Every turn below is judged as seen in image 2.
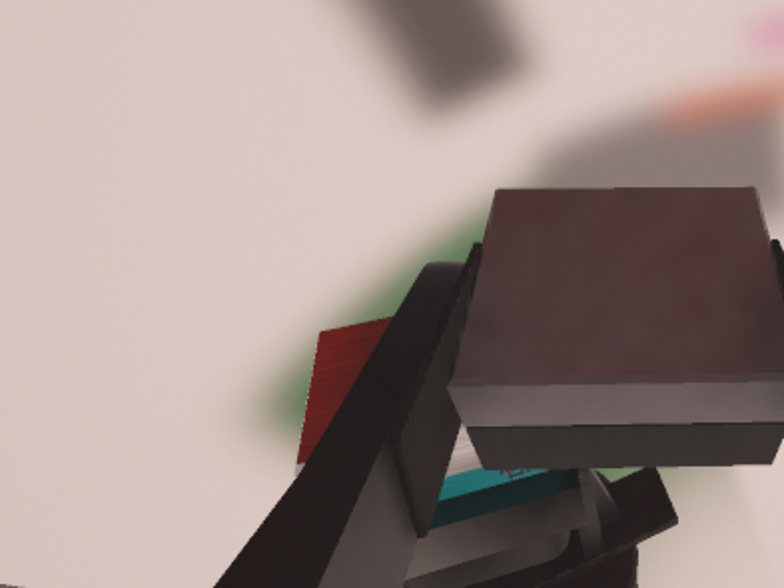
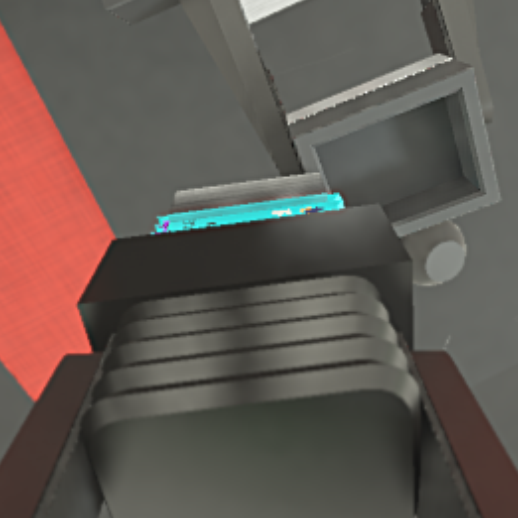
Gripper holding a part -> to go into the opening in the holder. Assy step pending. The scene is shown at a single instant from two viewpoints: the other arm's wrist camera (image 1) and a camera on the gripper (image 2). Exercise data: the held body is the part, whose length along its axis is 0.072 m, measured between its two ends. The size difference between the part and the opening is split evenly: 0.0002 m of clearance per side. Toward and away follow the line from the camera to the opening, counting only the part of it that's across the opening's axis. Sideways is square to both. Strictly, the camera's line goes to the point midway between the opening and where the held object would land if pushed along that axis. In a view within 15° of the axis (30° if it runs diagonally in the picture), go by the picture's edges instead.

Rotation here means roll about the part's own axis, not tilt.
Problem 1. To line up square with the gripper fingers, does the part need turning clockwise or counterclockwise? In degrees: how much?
clockwise, 8 deg
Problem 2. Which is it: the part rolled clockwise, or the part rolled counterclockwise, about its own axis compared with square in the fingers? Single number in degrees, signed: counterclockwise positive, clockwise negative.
8
